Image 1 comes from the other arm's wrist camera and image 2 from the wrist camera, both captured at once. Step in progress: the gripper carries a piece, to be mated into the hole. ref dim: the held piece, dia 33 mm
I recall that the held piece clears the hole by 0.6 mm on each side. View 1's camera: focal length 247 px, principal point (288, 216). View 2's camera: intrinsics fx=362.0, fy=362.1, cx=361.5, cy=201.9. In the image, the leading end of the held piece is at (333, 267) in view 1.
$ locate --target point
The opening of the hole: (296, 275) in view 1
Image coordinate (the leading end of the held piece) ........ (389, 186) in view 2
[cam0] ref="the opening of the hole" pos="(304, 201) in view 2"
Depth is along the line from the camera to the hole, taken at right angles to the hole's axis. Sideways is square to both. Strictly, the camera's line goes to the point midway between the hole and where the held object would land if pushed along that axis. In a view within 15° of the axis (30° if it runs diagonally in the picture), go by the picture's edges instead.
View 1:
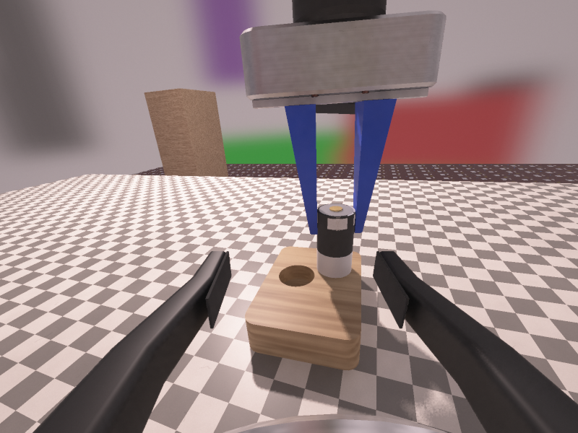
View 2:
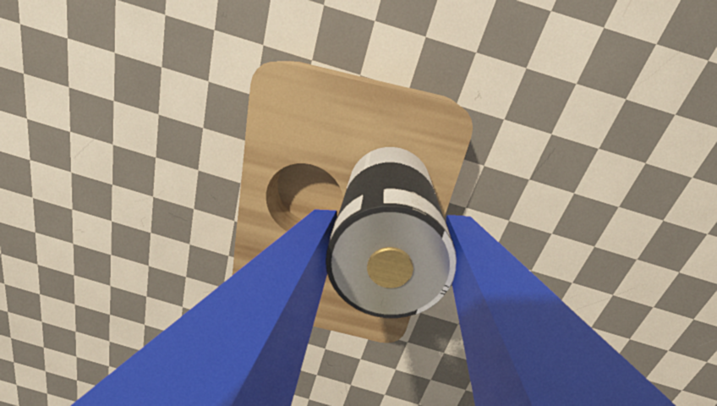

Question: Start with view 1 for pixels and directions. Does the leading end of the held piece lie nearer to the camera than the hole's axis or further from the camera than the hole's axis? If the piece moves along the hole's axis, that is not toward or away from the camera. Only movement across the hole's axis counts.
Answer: Further

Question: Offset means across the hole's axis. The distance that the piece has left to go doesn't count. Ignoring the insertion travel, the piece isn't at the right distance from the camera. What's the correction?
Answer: Bring it closer to the camera.
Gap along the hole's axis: 1 mm
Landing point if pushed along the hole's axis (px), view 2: (389, 185)
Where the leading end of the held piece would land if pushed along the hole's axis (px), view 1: (333, 269)
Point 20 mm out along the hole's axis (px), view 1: (295, 257)
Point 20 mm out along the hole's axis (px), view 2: (292, 220)

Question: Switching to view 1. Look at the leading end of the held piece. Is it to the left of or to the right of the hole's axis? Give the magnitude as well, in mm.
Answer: Right, 36 mm
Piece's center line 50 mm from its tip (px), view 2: (389, 245)

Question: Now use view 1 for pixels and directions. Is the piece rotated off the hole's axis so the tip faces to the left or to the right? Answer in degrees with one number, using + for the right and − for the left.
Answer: -1.3

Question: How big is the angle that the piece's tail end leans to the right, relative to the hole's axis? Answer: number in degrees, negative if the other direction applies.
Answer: 1.3
